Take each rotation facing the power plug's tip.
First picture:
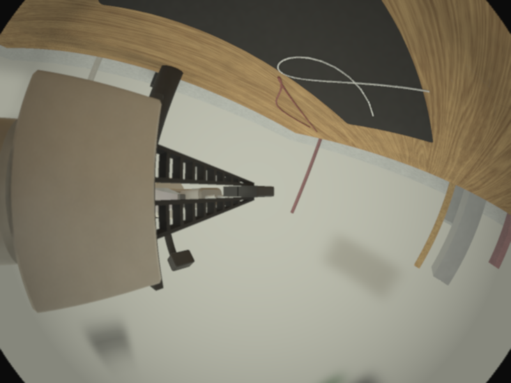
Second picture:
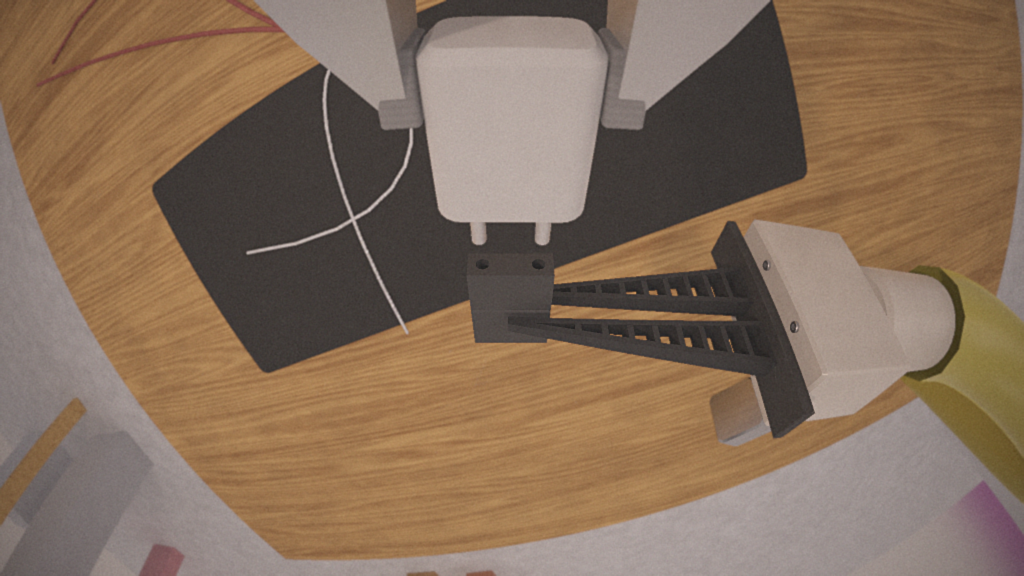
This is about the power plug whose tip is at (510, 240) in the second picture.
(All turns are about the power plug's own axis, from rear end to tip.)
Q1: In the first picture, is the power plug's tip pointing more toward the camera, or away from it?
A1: toward

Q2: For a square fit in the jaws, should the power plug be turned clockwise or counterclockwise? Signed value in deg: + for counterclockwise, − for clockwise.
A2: 0
